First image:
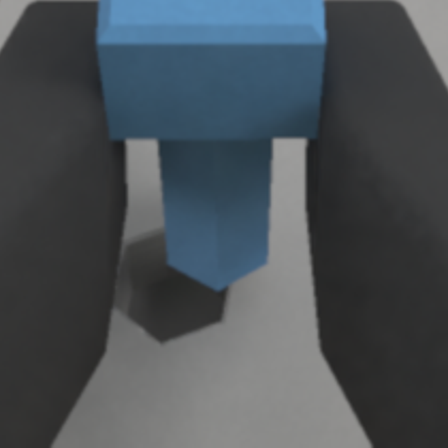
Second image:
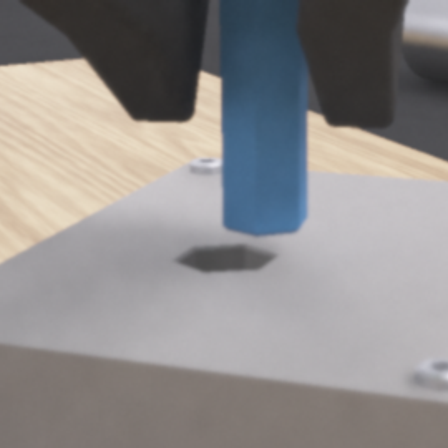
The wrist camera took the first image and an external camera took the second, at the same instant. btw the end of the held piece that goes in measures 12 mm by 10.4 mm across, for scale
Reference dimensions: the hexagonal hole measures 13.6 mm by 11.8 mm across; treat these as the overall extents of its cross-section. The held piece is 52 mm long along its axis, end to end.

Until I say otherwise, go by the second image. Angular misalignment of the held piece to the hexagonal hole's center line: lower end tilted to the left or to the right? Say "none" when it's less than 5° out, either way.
none
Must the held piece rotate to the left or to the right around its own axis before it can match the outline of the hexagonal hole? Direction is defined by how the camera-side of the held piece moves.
left
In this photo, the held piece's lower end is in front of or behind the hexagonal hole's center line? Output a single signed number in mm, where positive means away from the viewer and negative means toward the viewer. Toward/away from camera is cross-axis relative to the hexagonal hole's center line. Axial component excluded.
+2
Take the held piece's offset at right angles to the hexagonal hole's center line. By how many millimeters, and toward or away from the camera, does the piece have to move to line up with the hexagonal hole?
2 mm toward the camera.
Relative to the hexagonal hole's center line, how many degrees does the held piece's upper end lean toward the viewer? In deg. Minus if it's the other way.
0
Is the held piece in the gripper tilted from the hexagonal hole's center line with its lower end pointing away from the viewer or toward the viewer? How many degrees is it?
0°
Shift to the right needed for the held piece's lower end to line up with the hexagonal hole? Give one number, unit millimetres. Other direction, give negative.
-5
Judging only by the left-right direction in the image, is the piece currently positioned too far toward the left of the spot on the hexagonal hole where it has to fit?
No
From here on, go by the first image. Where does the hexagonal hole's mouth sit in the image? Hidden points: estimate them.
(172, 280)
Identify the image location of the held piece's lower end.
(218, 239)
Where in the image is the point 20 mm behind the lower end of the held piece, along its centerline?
(216, 148)
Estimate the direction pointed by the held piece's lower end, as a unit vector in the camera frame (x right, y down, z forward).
[-0.01, 0.60, 0.80]
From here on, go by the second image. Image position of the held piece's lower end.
(265, 226)
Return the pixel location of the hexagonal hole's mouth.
(225, 257)
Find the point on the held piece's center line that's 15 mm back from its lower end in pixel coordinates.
(264, 115)
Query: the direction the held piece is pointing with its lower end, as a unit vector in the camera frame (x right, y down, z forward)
[0.02, 0.93, 0.37]
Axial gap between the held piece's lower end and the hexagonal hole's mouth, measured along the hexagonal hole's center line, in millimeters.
4 mm
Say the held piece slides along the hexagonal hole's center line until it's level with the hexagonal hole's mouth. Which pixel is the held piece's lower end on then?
(265, 253)
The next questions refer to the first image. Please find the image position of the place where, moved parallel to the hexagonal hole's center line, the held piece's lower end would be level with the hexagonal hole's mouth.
(218, 255)
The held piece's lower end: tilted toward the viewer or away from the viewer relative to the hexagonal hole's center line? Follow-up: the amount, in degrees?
0°
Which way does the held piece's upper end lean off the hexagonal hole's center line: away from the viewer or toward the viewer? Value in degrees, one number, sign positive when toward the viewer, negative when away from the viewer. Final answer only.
0
